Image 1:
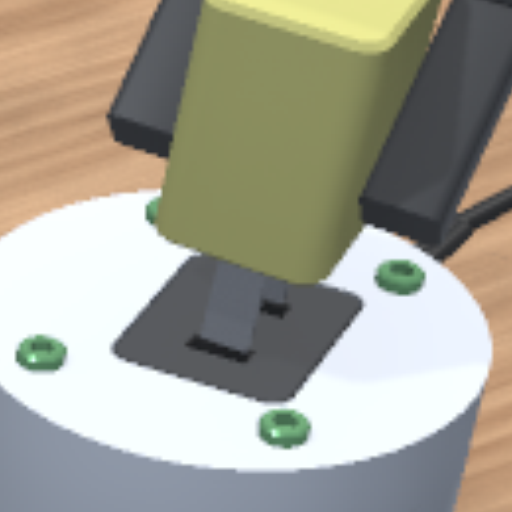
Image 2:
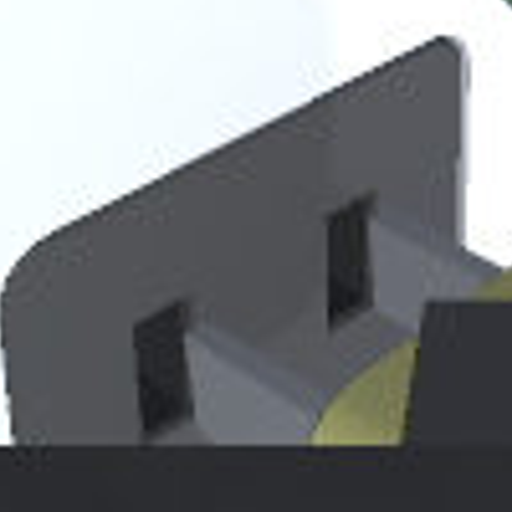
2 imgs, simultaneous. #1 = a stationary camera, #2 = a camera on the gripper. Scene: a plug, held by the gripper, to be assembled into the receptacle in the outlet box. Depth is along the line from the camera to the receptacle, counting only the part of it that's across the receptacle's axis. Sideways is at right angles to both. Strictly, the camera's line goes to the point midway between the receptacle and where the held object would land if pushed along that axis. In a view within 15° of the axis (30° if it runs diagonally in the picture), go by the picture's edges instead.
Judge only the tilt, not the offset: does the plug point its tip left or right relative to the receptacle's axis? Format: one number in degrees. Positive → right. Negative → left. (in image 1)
-3
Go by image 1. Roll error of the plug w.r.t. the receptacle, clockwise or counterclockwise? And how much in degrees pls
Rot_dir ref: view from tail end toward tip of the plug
1° counterclockwise
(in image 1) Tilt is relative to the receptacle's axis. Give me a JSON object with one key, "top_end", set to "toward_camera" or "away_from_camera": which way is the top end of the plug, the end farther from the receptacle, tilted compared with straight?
{"top_end": "toward_camera"}
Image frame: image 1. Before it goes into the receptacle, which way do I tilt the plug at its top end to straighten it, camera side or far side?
Far side
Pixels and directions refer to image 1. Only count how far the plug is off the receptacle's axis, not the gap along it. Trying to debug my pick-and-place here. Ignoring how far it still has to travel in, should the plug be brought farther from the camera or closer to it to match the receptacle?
Farther
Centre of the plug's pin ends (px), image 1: (242, 319)
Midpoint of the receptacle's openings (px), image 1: (238, 325)
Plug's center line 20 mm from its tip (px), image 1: (276, 189)
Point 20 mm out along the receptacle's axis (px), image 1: (262, 190)
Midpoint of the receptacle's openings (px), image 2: (262, 314)
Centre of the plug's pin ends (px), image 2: (291, 312)
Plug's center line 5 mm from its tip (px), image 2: (355, 350)
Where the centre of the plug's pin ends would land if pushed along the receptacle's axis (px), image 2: (273, 299)
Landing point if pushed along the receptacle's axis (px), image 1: (241, 329)
